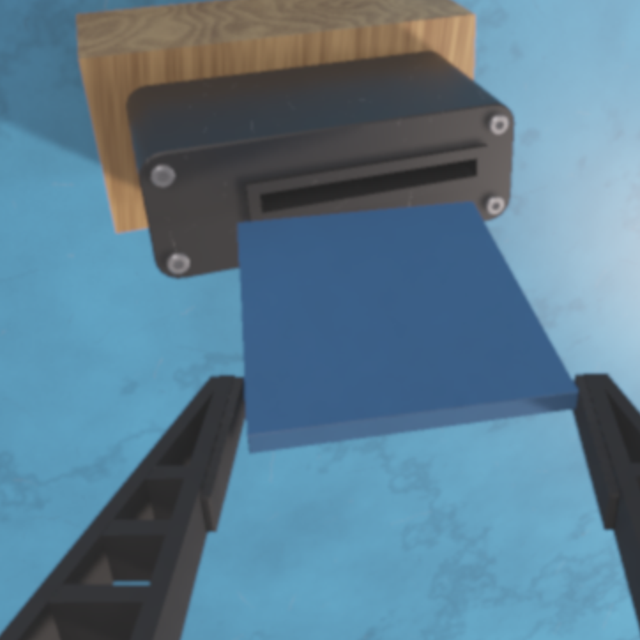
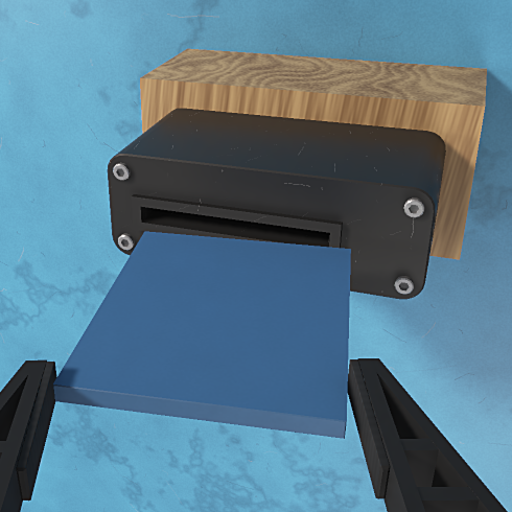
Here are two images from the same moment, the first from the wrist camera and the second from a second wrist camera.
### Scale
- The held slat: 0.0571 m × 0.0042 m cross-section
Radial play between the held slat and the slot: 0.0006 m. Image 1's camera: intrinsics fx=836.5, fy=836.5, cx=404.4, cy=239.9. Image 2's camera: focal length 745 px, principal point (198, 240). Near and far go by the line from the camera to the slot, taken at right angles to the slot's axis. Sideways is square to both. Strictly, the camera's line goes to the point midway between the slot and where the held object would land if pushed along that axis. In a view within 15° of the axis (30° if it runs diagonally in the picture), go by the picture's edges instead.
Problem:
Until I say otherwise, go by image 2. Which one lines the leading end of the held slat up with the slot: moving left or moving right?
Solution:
Left
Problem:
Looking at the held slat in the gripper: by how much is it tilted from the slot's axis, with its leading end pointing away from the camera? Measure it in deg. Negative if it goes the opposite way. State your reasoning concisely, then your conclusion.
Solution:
Leading end at (245, 246)
50 mm back along its center line: (214, 348)
If it were straight, that would be at (180, 346)
The difference has a component of 15.3 px closer to the camera
At about 3.53 px/mm, that's 15.3 / 3.53 = 4.3 mm
Its tail end leans asin(4.3 / 50) = 5° that way, so its leading end points farther from the camera
Answer: +5
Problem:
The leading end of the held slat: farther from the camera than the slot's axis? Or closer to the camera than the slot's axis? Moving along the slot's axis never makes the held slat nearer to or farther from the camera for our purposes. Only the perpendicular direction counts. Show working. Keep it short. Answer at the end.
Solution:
Image 2: leading end at (245, 246), slot at (231, 227)
Image 1: leading end at (358, 219), slot at (373, 184)
Let g be the gap along the axis, d the offset away from image 2's camera, and s the offset to the right in image 2
s ≈ 6.3 mm
In image 2 it looks 2.1 mm out along the axis: 0.51 g + 0.86 d - 0.02 s = 2.1
In image 1 it looks 4.5 mm out along the axis: 0.51 g - 0.43 d - 0.74 s = 4.5
Solving: g = 13.4 mm, d = -5.4 mm
Answer: Closer
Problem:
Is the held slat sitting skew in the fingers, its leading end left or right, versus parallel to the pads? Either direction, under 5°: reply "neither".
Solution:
Right
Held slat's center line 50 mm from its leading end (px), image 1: (395, 345)
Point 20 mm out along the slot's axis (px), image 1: (398, 219)
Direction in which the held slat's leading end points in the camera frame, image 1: [-0.19, -0.50, 0.84]
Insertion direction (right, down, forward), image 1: [-0.34, -0.47, 0.82]
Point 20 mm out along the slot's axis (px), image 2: (209, 257)
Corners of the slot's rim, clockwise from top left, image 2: (140, 206), (330, 232), (328, 249), (141, 222)
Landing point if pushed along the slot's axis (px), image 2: (258, 226)
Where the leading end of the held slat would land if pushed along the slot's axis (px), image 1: (342, 195)
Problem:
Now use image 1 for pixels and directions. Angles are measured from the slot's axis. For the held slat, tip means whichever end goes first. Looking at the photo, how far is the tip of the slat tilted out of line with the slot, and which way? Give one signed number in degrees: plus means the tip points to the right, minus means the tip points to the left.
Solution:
8°
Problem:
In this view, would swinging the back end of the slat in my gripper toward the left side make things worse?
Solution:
Yes
